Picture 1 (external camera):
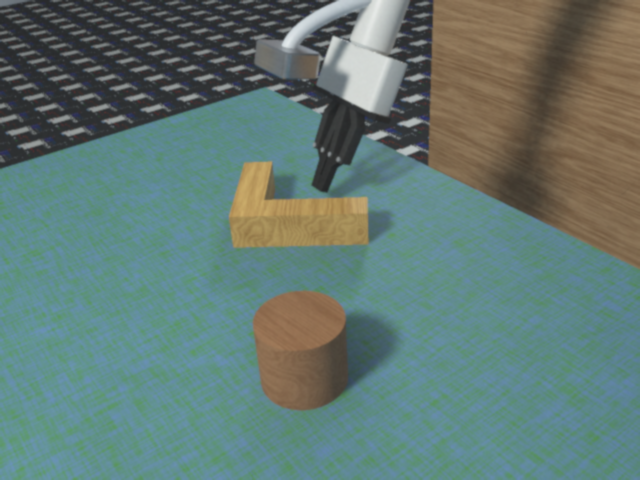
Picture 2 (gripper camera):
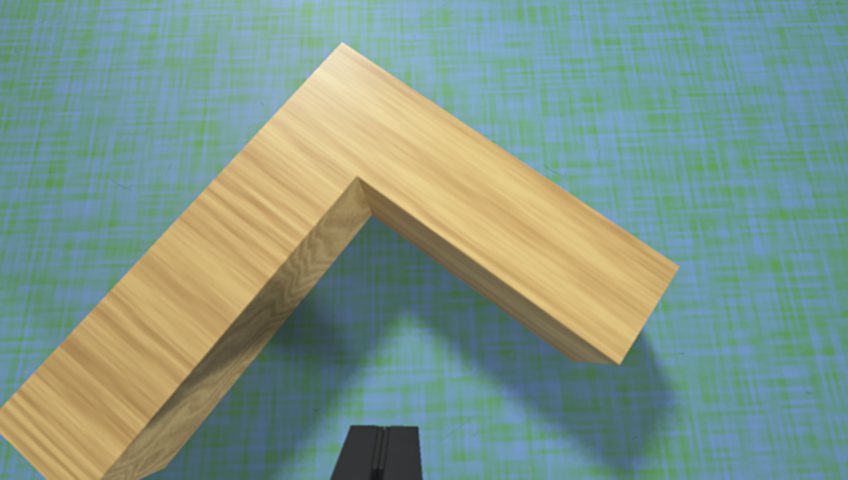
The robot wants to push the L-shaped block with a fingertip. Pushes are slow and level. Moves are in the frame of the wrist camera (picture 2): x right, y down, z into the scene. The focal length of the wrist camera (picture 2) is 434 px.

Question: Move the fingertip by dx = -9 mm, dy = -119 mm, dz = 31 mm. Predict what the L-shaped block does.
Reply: It slides, and turns counterclockwise by about 30° (seen from above).

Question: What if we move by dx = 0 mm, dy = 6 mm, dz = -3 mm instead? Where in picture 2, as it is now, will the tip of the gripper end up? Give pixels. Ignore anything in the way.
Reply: (383, 469)

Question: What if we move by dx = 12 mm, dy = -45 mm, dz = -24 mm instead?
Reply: (431, 279)

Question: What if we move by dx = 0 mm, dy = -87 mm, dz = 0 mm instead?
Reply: (384, 107)

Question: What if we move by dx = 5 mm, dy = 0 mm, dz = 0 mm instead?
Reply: (404, 441)
